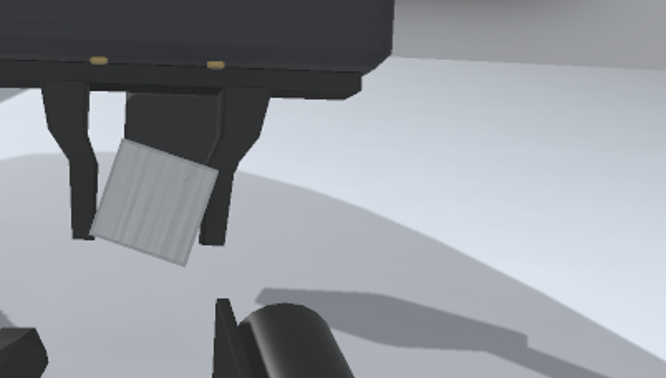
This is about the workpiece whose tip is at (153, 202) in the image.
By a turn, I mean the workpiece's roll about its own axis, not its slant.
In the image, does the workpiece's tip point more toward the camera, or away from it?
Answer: Toward

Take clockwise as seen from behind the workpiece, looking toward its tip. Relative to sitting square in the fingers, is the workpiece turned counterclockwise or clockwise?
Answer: Counterclockwise

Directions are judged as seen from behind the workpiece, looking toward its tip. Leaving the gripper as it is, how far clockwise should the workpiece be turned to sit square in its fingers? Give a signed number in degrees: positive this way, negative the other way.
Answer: +16

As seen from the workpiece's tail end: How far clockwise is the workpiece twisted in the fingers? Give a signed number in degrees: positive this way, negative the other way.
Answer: -16

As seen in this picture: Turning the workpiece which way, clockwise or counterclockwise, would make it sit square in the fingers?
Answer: Counterclockwise
